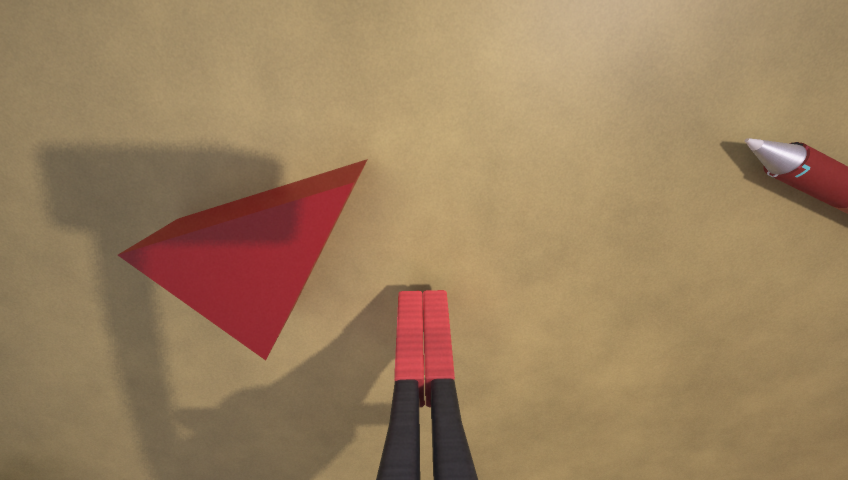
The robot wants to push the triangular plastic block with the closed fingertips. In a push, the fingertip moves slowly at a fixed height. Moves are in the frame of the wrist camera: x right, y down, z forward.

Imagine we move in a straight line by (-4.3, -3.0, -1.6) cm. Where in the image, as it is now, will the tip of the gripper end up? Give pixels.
(296, 229)

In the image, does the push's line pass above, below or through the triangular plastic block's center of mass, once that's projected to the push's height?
Above it

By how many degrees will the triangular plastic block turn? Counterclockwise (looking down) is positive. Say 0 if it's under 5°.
31
